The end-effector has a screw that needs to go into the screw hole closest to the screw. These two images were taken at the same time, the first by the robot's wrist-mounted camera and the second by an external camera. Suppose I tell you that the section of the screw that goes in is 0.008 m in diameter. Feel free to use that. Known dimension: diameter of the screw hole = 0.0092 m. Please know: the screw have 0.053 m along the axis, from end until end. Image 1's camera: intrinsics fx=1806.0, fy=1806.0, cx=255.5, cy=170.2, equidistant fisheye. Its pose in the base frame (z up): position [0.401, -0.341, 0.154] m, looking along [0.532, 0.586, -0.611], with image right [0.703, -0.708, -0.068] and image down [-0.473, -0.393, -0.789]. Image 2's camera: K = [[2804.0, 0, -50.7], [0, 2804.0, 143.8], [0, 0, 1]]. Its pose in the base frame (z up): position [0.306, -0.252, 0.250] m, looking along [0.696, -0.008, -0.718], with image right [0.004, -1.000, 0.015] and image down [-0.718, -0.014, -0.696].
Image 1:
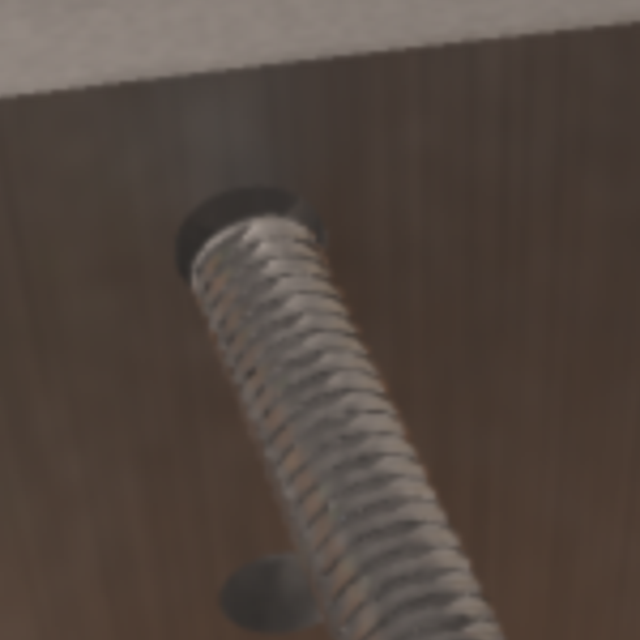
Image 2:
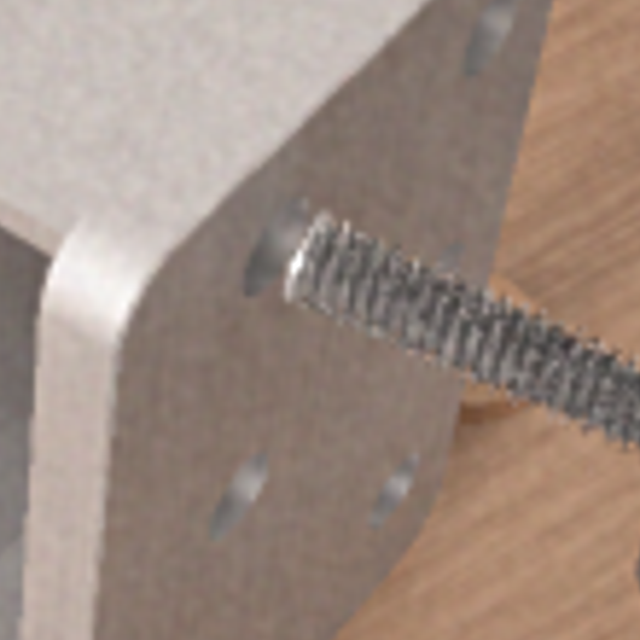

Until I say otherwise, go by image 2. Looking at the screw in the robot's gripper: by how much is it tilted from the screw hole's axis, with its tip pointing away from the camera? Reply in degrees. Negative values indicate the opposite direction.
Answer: -9
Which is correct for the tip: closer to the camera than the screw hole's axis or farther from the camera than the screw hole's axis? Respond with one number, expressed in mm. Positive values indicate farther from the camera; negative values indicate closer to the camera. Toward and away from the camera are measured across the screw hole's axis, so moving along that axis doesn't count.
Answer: -1
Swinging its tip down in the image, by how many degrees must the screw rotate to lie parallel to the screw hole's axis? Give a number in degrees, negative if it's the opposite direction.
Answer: -5
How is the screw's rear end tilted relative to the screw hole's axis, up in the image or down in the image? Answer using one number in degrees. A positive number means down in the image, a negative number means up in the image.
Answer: -5
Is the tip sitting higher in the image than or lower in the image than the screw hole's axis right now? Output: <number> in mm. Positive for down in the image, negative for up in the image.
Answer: -1
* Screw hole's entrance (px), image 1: (250, 247)
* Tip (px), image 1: (254, 264)
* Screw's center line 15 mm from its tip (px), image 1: (336, 451)
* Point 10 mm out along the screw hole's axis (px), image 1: (269, 362)
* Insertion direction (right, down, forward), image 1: [-0.11, -0.60, 0.79]
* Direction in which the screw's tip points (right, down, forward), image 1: [-0.29, -0.62, 0.73]
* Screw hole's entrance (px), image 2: (275, 247)
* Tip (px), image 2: (303, 255)
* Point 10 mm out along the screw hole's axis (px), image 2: (380, 308)
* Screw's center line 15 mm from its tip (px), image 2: (478, 334)
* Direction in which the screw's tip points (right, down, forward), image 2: [-0.87, -0.40, 0.28]
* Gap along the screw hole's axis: 3 mm
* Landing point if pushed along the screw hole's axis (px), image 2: (276, 239)
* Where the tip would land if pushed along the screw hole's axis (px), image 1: (249, 236)
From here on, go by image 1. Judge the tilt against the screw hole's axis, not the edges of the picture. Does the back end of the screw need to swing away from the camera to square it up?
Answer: No
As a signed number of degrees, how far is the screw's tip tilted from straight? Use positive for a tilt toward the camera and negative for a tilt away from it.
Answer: +4°
